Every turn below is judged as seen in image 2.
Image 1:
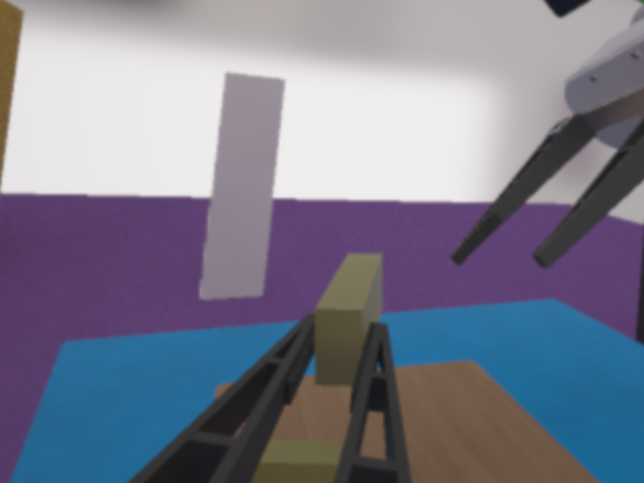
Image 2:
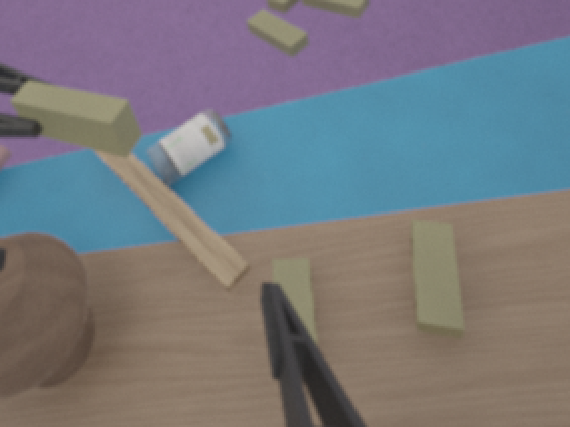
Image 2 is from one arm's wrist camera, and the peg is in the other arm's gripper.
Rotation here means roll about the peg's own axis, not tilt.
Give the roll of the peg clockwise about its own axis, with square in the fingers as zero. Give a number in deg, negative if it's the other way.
6
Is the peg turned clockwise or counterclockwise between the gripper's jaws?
clockwise
